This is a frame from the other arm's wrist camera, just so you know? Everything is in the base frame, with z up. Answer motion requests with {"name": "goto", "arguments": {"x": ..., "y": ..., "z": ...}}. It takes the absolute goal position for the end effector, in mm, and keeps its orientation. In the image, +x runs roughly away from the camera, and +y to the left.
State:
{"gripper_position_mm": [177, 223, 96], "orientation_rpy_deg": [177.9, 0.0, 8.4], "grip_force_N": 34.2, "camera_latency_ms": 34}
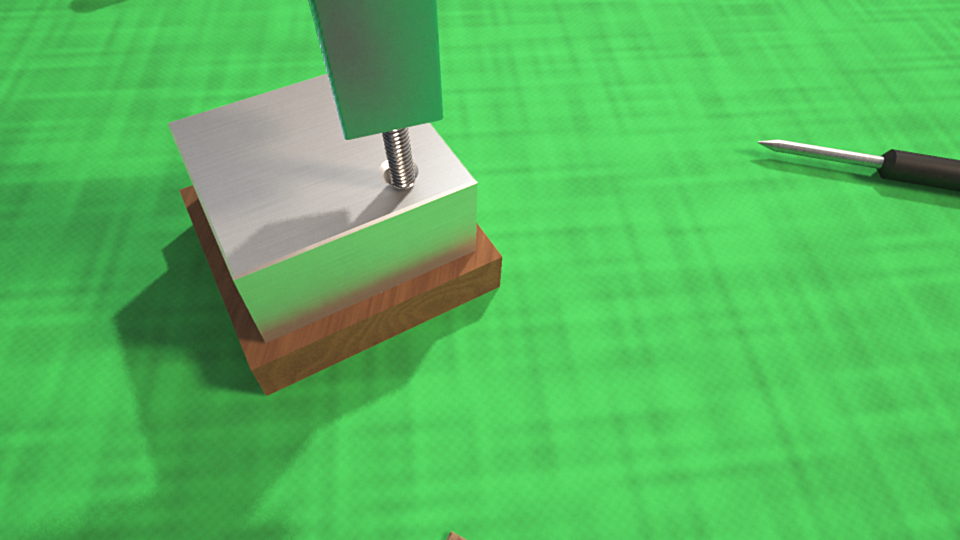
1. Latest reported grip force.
34.2 N
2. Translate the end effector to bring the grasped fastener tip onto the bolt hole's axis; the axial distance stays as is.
{"name": "goto", "arguments": {"x": 180, "y": 224, "z": 96}}
